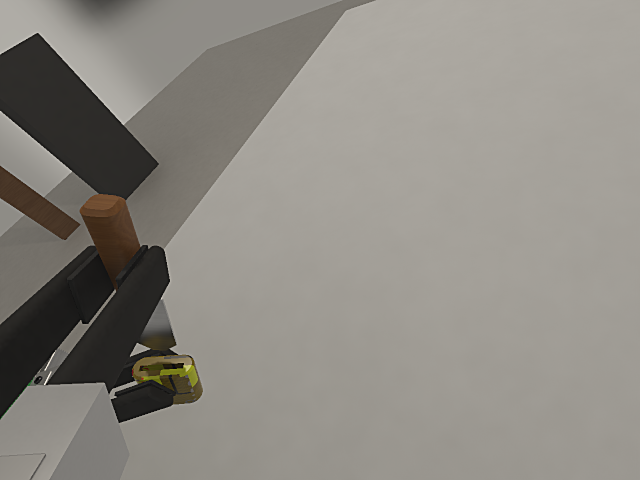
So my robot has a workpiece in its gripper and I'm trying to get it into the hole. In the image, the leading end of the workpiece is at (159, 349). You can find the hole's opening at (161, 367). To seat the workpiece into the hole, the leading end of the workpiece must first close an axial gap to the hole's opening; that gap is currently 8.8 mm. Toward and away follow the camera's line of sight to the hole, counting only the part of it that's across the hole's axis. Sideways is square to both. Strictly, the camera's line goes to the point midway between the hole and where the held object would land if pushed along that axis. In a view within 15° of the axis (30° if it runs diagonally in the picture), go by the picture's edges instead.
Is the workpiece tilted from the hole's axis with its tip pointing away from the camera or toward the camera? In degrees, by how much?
Away, 2°

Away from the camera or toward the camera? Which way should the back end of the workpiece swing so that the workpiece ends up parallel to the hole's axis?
Away

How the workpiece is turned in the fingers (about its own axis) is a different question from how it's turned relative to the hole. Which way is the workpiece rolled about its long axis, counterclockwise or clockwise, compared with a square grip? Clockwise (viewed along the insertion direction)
Clockwise

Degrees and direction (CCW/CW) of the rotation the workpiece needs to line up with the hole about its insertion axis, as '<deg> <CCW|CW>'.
7 CCW

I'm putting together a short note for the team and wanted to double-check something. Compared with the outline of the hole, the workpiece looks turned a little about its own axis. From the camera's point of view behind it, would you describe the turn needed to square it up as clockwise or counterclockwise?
Counterclockwise

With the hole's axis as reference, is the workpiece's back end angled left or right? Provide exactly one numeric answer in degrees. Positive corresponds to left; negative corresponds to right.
-1

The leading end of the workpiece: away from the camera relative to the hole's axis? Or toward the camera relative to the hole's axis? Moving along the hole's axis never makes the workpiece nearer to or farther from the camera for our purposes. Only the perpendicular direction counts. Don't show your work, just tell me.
Away

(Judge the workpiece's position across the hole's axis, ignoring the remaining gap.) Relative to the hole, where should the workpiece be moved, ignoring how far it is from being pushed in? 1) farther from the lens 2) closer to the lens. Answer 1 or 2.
2

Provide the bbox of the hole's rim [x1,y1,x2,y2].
[138, 362, 184, 371]

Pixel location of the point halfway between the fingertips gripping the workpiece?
(130, 265)

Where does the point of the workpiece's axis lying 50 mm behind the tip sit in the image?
(140, 300)

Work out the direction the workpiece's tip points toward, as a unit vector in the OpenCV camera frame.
[-0.12, 0.74, 0.66]

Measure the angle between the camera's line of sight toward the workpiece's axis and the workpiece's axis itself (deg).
33°

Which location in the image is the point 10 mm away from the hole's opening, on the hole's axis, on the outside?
(157, 358)

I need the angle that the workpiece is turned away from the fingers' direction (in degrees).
75°

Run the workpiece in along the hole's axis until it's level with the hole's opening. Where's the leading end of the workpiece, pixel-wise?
(162, 357)

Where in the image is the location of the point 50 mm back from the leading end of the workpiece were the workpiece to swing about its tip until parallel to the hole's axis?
(137, 298)
